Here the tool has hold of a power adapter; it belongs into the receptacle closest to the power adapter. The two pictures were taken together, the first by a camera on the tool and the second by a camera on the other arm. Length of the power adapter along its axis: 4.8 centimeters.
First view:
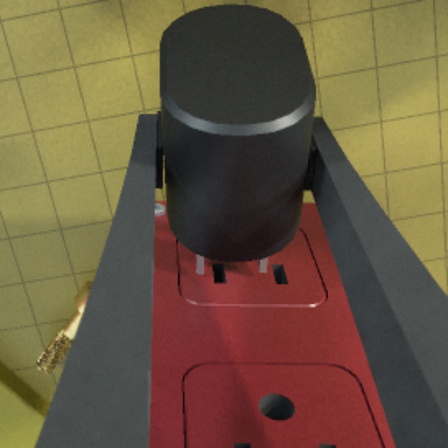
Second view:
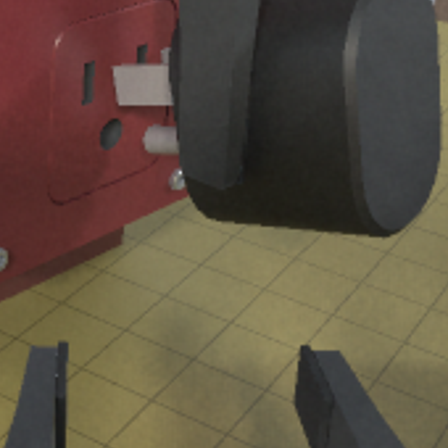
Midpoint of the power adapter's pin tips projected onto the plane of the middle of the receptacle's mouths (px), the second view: [129, 98]
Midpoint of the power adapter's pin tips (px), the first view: [228, 243]
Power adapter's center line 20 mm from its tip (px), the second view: [239, 106]
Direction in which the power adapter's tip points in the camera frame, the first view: [0.05, 0.76, 0.65]
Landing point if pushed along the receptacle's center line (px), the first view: [227, 259]
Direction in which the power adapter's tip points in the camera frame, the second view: [-0.71, -0.18, 0.68]
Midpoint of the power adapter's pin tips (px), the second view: [145, 106]

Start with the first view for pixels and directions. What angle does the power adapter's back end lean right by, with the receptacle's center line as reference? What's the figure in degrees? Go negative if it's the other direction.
-1
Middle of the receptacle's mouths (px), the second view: [113, 102]
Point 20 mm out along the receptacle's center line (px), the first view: [252, 176]

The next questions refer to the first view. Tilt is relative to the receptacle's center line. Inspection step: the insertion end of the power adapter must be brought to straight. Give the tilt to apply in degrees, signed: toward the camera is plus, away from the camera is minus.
19°

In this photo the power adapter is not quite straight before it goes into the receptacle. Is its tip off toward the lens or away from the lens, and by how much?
Away from the lens, 19°

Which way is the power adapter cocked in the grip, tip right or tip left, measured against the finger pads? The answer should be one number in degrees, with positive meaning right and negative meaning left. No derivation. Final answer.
3
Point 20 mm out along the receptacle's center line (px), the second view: [200, 143]
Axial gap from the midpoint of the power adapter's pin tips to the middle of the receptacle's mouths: 4.0 mm
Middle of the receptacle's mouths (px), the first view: [246, 260]
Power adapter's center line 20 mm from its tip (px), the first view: [230, 176]

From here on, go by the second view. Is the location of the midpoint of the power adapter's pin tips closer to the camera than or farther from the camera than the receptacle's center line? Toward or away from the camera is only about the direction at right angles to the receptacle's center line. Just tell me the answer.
Farther

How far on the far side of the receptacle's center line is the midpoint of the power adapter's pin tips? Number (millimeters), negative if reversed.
3.6

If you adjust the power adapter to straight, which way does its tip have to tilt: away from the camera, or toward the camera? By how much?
Toward the camera, 7 degrees

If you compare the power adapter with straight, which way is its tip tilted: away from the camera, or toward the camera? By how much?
Away from the camera, 7 degrees
